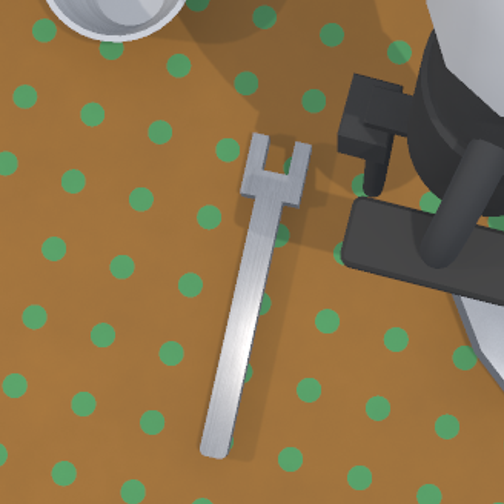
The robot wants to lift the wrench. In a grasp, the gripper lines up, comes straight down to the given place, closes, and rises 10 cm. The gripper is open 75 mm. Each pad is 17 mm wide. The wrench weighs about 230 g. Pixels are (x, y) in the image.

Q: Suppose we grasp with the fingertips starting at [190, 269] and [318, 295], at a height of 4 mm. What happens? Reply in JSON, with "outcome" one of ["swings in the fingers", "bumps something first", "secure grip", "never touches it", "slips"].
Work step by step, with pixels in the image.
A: Way in: clear.
The fingers overlap it by 5 mm from their tips.
Width at the pads: 15 mm
Once gripped, the pads press on it head-on.
Weight: about 230 g
Center of mass: [251, 282], 0 mm horizontally from the middle of where it's gripped
The pads can hold that.
Answer: {"outcome": "secure grip"}
